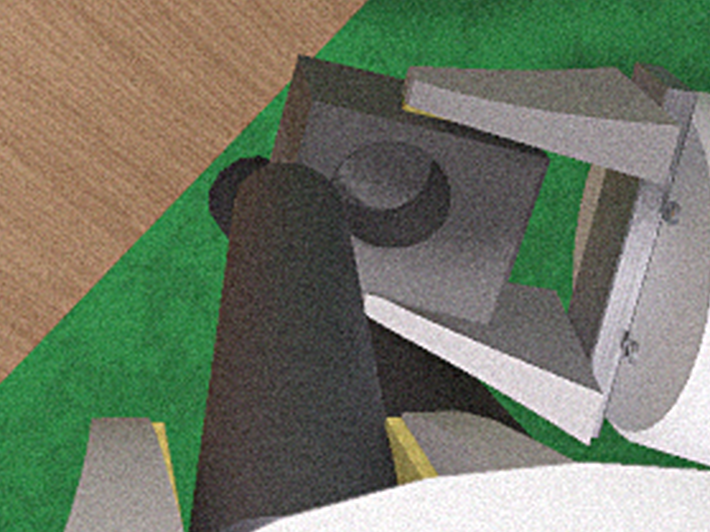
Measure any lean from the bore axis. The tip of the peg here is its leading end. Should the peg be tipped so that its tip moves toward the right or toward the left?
Its tip should move toward the left.
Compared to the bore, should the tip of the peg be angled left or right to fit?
Left.
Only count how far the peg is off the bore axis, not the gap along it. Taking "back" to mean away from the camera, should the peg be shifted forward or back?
back
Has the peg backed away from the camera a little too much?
No
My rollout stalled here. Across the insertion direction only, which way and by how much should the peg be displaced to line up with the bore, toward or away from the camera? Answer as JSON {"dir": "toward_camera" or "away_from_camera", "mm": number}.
{"dir": "away_from_camera", "mm": 18.5}
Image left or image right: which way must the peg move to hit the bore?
Image right
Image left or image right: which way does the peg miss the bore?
Image left
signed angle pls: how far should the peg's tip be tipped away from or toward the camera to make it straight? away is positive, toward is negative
-6°
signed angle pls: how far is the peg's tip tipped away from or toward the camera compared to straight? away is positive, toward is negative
+6°
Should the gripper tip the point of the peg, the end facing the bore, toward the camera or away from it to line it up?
Toward the camera
